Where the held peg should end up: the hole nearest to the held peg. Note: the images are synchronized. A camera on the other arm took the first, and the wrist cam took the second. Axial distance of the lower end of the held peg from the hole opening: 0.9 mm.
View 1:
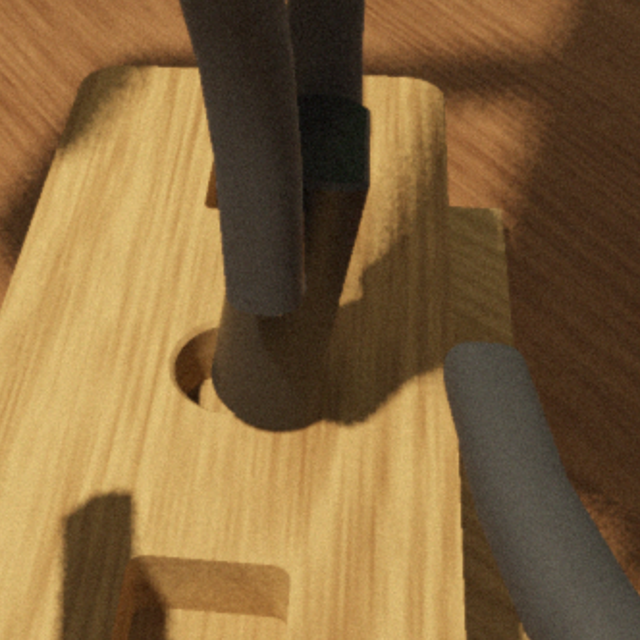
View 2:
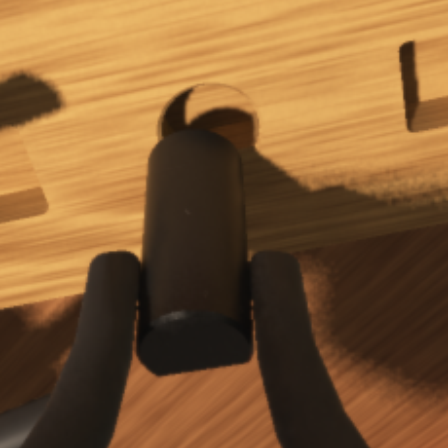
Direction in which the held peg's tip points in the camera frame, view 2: [0.00, -0.68, 0.74]
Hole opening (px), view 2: [210, 131]
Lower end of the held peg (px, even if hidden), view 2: [194, 164]
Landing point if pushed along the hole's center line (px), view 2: [194, 161]
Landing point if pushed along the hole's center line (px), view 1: [273, 388]
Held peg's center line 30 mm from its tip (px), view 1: [315, 195]
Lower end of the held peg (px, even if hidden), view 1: [273, 382]
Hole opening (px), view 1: [237, 363]

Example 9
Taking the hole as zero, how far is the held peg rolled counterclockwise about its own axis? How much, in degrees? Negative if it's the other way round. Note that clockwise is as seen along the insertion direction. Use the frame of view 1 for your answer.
1
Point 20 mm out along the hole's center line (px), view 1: [235, 239]

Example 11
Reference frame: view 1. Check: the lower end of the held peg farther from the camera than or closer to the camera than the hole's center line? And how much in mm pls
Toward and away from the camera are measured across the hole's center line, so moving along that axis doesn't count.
Closer, 4.1 mm
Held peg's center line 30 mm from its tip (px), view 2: [194, 306]

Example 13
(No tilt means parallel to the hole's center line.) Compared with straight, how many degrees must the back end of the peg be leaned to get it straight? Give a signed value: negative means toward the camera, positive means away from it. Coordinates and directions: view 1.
+3°

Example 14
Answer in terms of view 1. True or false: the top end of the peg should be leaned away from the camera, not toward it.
True
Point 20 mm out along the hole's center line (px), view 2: [214, 200]

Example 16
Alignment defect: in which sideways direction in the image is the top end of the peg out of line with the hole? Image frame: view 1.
Right

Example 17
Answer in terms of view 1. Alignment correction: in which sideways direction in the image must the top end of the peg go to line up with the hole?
Left

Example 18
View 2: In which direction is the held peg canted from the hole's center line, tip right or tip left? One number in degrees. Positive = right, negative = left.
1

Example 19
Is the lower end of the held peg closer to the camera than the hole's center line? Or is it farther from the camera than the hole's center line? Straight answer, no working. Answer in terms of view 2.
Farther

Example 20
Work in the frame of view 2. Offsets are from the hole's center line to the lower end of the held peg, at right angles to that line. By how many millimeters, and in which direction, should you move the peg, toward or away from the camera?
5.4 mm toward the camera
